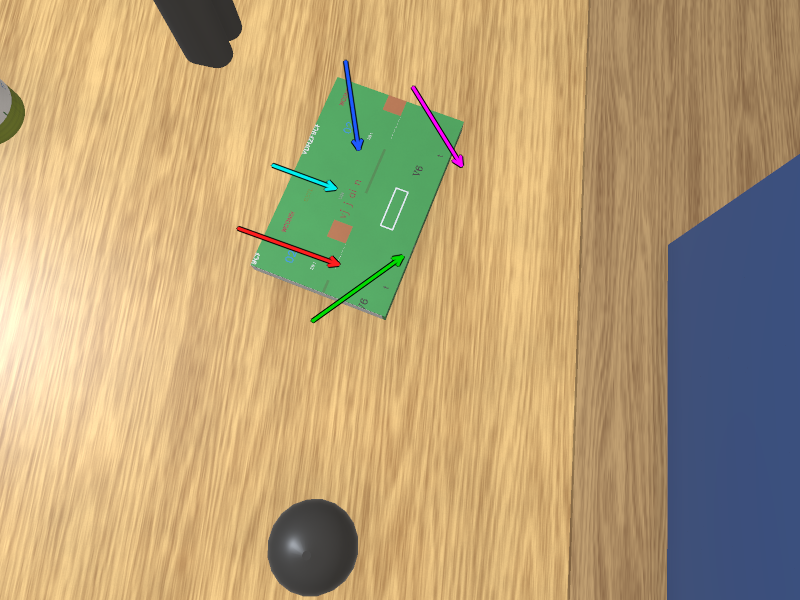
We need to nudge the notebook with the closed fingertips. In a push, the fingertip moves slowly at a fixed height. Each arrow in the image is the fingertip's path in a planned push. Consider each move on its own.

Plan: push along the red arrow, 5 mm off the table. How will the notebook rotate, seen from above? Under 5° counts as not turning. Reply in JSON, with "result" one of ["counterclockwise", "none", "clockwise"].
{"result": "counterclockwise"}

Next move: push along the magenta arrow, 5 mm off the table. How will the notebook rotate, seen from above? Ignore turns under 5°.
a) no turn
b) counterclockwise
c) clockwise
c
